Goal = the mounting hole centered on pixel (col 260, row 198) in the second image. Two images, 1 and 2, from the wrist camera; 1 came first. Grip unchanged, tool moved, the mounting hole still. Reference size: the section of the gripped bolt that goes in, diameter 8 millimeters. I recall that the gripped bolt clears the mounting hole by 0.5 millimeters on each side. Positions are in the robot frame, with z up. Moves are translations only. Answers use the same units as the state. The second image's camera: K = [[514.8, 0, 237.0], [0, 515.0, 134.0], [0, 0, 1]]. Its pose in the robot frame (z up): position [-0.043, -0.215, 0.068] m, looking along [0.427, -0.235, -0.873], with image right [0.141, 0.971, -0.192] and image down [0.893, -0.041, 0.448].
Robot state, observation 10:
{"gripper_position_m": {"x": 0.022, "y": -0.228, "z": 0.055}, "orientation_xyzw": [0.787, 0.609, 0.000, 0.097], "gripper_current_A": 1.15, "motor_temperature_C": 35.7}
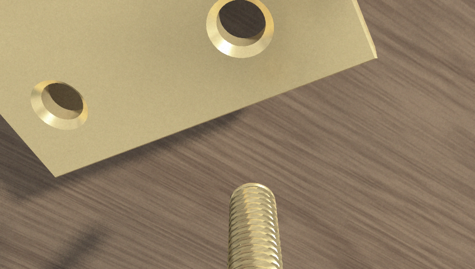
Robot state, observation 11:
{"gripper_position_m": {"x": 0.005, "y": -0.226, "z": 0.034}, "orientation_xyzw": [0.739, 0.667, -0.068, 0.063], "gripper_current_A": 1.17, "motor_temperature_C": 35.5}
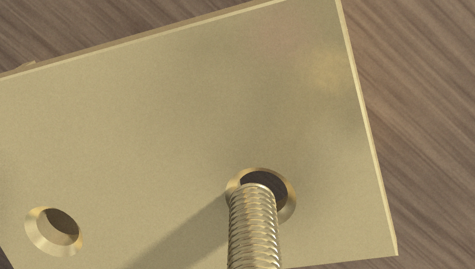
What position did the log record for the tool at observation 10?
{"x": 0.022, "y": -0.228, "z": 0.055}

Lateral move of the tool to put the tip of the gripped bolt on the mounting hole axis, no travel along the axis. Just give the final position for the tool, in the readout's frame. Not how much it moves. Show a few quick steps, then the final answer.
Now at {"x": 0.005, "y": -0.226, "z": 0.034}
Move by {"x": 0.000, "y": 0.001, "z": 0.000}
x: 0.005 + 0.000 = 0.005
y: -0.226 + 0.001 = -0.225
z: 0.034 + 0.000 = 0.034
=> {"x": 0.005, "y": -0.225, "z": 0.034}
